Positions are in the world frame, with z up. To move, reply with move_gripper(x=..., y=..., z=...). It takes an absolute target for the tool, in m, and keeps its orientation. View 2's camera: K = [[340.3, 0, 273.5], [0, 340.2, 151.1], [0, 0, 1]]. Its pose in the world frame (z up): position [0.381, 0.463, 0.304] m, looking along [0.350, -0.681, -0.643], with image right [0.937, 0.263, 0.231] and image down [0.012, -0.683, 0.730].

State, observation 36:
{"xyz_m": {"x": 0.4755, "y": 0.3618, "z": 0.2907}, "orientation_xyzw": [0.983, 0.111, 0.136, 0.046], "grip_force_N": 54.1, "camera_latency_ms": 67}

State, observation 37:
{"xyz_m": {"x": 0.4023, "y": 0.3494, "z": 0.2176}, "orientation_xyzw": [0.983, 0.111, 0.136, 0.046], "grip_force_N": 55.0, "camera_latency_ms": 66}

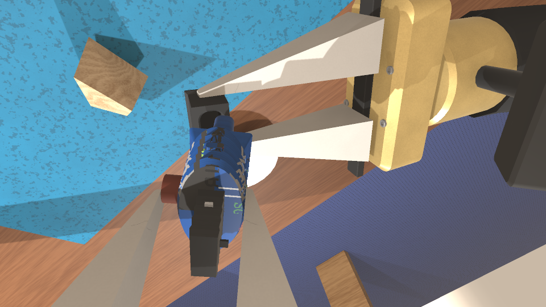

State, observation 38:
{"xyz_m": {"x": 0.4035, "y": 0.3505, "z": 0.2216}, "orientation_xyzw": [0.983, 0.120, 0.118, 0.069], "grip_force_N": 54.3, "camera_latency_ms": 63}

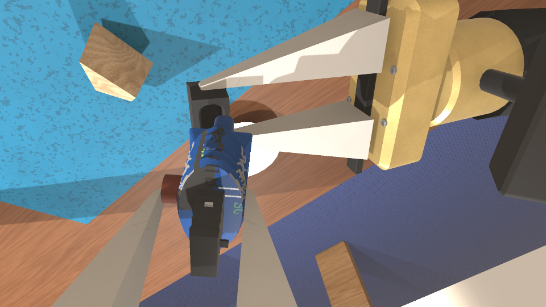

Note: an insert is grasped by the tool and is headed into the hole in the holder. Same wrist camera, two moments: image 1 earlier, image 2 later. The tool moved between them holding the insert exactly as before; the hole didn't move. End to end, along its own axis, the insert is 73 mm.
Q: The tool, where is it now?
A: {"x": 0.4035, "y": 0.3505, "z": 0.2216}
